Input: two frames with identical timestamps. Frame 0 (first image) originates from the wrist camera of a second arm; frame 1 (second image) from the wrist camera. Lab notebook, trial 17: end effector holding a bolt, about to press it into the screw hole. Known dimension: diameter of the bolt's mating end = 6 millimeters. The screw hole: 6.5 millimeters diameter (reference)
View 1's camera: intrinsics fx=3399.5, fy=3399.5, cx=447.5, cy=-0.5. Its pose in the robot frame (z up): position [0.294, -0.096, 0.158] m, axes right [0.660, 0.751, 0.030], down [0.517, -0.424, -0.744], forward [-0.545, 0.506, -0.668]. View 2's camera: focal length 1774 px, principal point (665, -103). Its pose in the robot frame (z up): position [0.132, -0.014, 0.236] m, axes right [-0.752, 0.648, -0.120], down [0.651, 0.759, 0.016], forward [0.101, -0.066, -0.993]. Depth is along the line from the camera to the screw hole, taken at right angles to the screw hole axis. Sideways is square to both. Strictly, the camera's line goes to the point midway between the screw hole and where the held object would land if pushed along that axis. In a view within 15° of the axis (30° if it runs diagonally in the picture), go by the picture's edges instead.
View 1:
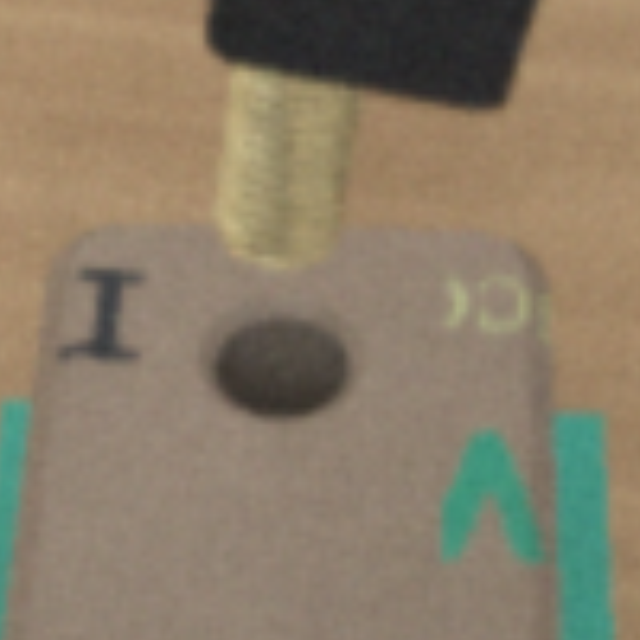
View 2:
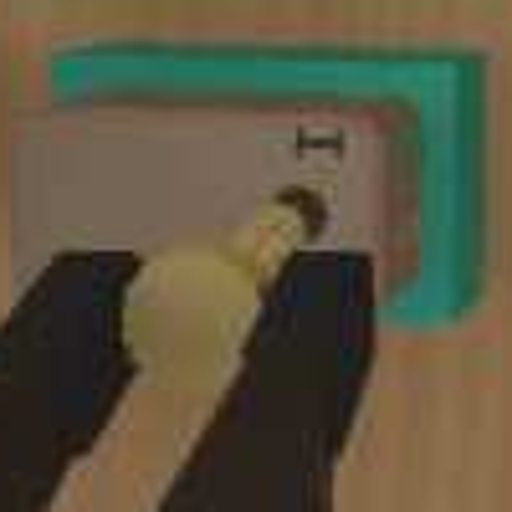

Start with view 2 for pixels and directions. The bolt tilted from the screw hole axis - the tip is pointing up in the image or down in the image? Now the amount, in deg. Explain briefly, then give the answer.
Tip at (280, 228)
20 mm back along its center line: (224, 289)
If it were straight, that would be at (213, 268)
The difference has a component of 24.4 px down in the image
At about 9.98 px/mm, that's 24.4 / 9.98 = 2.4 mm
Its rear end leans asin(2.4 / 20) = 7° that way, so its tip points up in the image
So: up, 7 degrees
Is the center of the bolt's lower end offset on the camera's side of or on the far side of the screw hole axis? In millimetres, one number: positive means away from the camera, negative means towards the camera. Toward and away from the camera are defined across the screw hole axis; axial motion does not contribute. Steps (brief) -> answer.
View 2: tip at (280, 228), screw hole at (297, 216)
View 1: tip at (276, 228), screw hole at (282, 357)
Let g be the gap along the axis, d the offset away from view 2's camera, and s the offset downward in view 2
s ≈ 0.1 mm
In view 2 it looks 2.3 mm out along the axis: 0.37 g + 0.93 d = 2.3
In view 1 it looks 5.9 mm out along the axis: 0.67 g - 0.65 d + 0.37 s = 5.9
Solving: g = 8.0 mm, d = -0.7 mm
So: -0.7
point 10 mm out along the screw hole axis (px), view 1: (281, 209)
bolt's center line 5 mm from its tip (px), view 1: (288, 147)
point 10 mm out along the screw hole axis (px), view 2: (268, 233)
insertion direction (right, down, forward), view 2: [0.12, -0.02, 0.99]
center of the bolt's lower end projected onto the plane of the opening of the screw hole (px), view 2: (303, 214)
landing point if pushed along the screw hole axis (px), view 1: (277, 346)
